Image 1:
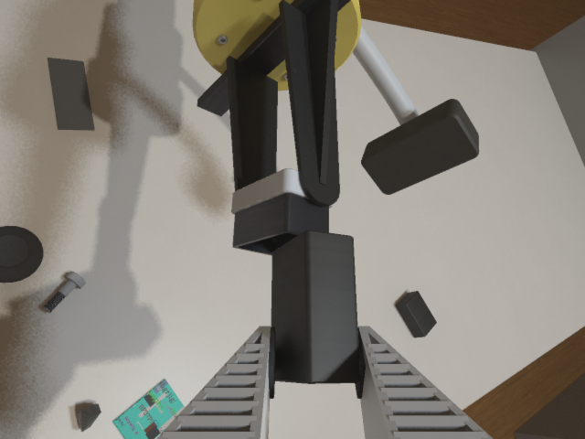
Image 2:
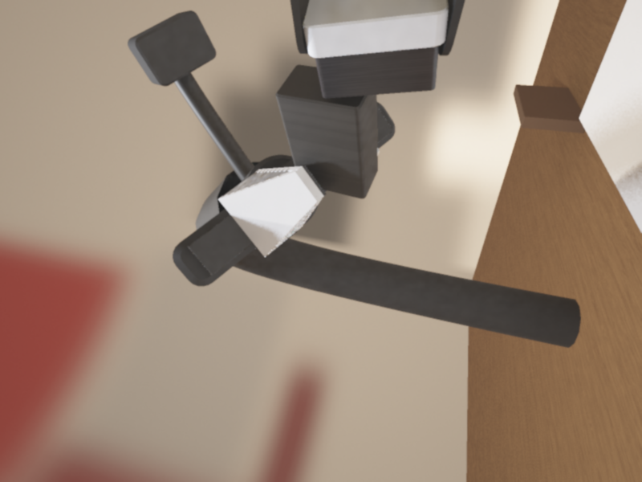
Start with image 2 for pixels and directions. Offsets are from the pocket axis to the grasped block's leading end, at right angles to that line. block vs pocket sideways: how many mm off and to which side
18.1 mm, left
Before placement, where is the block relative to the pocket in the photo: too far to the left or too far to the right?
It's too far to the left.
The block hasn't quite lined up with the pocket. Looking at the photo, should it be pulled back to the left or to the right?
It should be pulled back to the right.
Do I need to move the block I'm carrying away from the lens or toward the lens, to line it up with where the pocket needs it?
I need to move it toward the lens.
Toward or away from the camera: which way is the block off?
Away from the camera
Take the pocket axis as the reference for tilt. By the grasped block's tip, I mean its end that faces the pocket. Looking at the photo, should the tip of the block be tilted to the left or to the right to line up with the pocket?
To the left.
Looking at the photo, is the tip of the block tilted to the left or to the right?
To the right.
